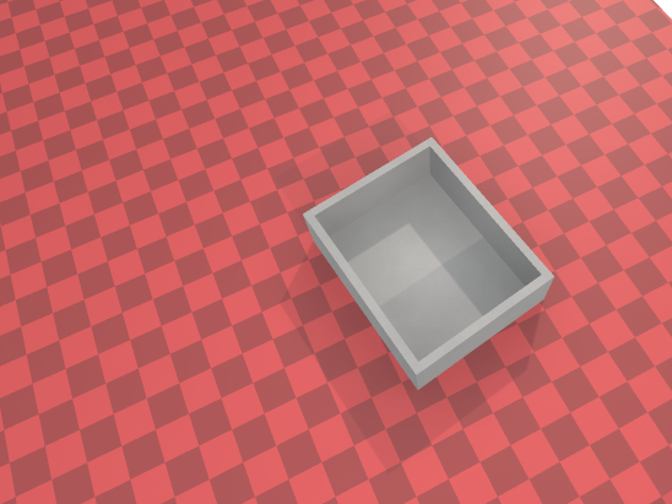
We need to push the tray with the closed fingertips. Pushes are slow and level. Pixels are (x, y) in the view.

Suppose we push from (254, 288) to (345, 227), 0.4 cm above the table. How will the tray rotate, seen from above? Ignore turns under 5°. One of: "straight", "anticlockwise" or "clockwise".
clockwise
